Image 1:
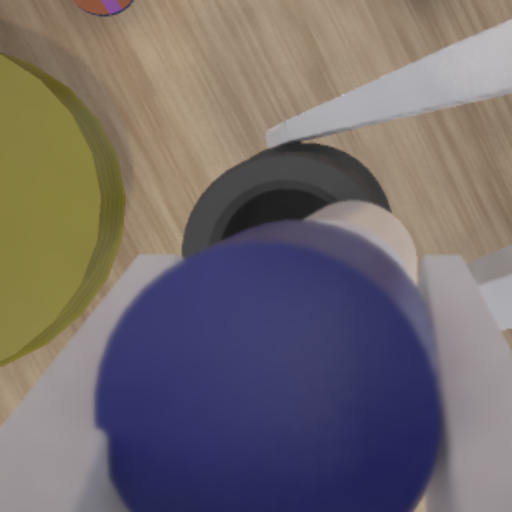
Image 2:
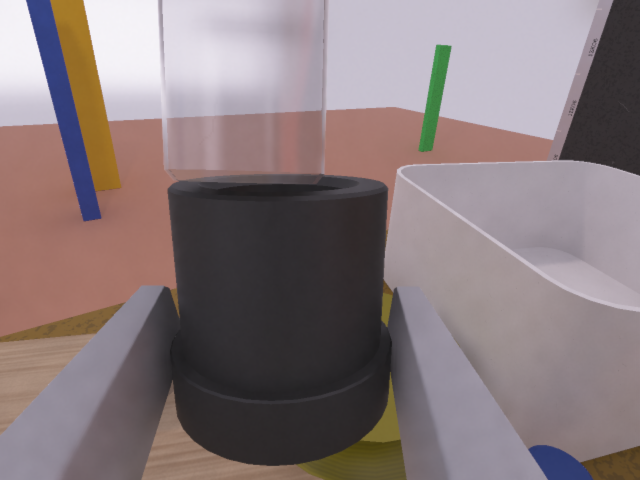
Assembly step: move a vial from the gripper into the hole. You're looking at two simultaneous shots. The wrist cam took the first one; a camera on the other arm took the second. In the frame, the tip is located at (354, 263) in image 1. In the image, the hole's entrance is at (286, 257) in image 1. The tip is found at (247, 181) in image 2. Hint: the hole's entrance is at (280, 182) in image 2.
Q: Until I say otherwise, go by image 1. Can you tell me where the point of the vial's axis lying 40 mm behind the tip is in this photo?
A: (281, 387)

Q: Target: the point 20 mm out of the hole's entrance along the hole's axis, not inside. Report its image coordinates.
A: (259, 295)

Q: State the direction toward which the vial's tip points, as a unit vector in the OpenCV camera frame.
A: [0.07, -0.06, 1.00]

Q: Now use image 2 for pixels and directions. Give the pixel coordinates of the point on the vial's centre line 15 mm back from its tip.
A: (246, 24)

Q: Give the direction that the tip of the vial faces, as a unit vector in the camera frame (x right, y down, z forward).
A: [-0.03, 0.99, 0.16]

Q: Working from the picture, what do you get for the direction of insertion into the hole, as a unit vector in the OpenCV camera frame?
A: [-0.01, 0.97, 0.25]

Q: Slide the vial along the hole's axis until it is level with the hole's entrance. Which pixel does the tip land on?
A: (247, 190)

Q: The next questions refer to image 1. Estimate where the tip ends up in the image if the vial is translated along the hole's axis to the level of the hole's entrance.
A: (354, 261)

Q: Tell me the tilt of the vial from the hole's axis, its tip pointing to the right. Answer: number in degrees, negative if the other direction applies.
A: 5

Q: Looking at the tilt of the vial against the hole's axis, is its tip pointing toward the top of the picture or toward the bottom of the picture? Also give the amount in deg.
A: 0 deg

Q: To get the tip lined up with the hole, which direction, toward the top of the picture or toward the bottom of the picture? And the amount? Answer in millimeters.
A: up, 0.6 mm

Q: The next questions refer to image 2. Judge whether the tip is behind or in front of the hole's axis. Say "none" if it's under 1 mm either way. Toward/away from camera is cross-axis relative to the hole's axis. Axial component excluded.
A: in front

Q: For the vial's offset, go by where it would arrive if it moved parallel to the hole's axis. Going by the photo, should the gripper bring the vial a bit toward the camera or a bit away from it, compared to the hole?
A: A bit away from the camera, 7.7 mm.
